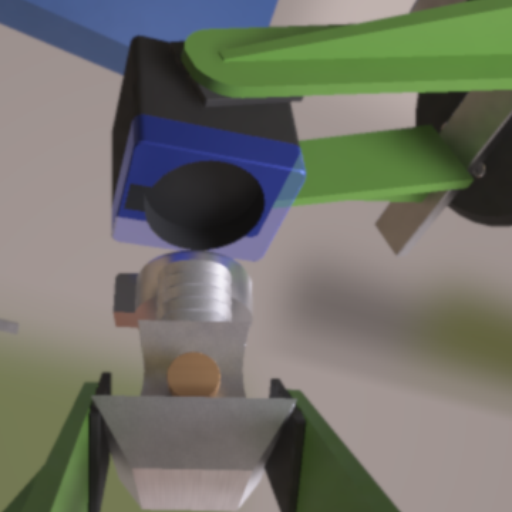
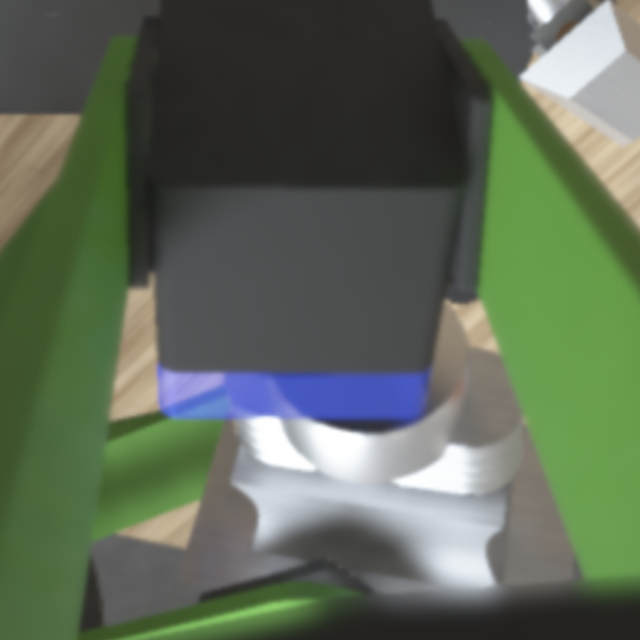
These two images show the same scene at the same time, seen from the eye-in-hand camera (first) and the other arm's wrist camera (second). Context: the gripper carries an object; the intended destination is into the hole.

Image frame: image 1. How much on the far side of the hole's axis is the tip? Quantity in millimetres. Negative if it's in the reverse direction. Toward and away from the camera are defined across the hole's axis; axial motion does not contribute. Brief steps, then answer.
Image 1: tip at [193, 281], hole at [204, 209]
Image 2: tip at [366, 348], hole at [287, 287]
Let g be the gap along the axis, d the offset away from image 1's camera, and s the offset to the right in image 1
s ≈ -4.2 mm
In image 1 it looks 16.4 mm out along the axis: 0.7 g + 0.71 d + 0.01 s = 16.4
In image 2 it looks 11.1 mm across the axis (right is positive): 0.96 d - 0.27 s = 11.1
Solving: g = 13.0 mm, d = 10.4 mm
Answer: +10.4
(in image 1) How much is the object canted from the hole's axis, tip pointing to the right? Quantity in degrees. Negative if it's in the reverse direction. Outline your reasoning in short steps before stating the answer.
Tip at [193, 281]
50 mm back along its center line: [190, 486]
If it were straight, that would be at [209, 475]
The difference has a component of 20.0 px to the left
At about 4.83 px/mm, that's 20.0 / 4.83 = 4.1 mm
Its rear end leans asin(4.1 / 50) = 5° that way, so its tip points to the right
Answer: +5
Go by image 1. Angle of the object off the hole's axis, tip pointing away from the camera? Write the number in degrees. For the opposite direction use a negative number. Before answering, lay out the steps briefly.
If it were straight, the object would be seen about 51° from end-on
It's seen about 58° from end-on
Its rear end leans 58 - 51 = 7° further from the camera, so its tip points nearer to the camera
Answer: -7
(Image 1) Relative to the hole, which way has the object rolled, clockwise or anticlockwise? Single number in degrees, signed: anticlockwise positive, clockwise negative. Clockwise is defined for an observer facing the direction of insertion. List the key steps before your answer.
Across its tip, its midline runs from [129, 280] to [257, 283]
Matched to the hole, that would run from [130, 271] to [253, 291]
So it's rolled about 15° anticlockwise
Answer: +15
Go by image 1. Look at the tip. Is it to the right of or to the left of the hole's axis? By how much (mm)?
4.2 mm left
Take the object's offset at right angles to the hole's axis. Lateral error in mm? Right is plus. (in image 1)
-4.2 mm
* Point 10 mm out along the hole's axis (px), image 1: [208, 241]
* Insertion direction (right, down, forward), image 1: [-0.06, -0.87, 0.49]
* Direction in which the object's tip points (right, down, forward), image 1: [0.02, -0.93, 0.37]
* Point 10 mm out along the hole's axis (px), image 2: [284, 337]
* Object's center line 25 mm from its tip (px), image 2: [377, 448]
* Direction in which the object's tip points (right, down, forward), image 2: [-0.14, -0.73, -0.67]
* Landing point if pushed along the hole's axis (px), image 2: [375, 285]
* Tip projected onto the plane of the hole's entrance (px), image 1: [190, 241]
